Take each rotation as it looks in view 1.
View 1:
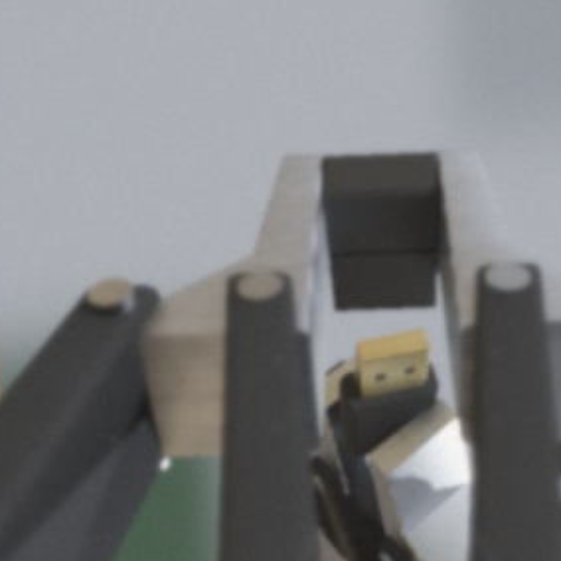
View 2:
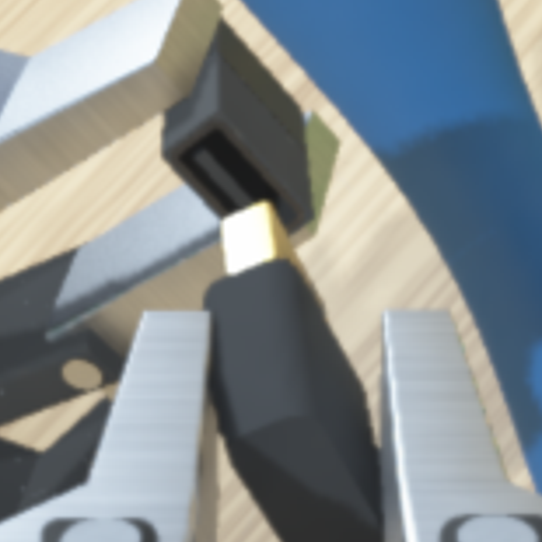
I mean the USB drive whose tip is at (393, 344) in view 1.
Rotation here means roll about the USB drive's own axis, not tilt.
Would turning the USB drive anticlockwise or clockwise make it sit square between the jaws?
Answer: anticlockwise
